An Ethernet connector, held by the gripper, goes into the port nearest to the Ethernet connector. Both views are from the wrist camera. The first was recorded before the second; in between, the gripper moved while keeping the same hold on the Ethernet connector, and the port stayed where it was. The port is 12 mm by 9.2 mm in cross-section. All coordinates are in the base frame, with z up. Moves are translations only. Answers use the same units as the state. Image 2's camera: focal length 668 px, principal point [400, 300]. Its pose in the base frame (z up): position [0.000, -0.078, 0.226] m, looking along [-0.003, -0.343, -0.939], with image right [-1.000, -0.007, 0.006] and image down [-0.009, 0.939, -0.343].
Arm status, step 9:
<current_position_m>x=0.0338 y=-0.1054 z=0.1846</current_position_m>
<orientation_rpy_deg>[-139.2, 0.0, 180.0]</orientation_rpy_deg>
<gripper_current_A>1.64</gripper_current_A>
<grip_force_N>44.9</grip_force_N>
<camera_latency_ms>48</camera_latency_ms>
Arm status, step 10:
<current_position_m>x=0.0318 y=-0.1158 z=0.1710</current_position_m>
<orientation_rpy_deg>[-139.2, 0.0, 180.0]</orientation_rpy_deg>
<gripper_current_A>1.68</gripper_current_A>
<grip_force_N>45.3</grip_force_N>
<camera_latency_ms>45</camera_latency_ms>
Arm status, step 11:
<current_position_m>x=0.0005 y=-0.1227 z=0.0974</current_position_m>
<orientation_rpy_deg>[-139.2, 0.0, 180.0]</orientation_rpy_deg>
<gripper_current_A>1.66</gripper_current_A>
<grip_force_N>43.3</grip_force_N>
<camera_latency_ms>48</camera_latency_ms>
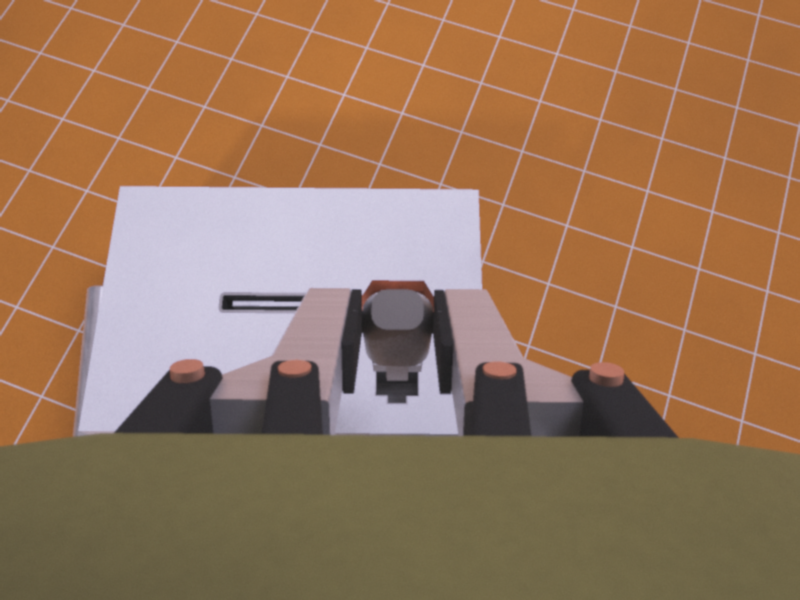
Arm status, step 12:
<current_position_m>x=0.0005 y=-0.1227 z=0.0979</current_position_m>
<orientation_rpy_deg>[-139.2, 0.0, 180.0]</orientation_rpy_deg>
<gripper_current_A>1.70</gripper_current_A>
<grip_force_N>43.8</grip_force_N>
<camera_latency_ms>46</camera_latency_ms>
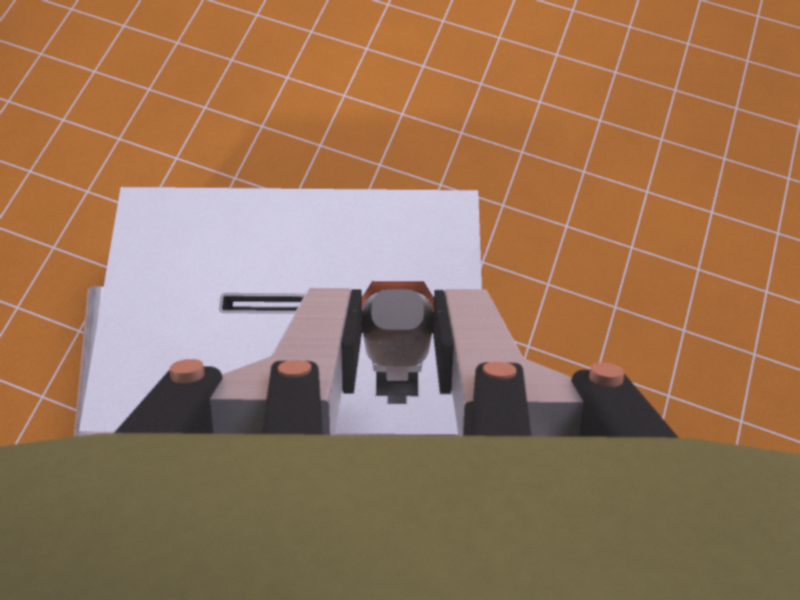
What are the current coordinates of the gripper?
x=0.0005 y=-0.1227 z=0.0979
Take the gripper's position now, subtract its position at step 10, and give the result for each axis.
x=-0.0313 y=-0.0069 z=-0.0731
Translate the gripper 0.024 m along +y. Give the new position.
x=0.0005 y=-0.0987 z=0.0979
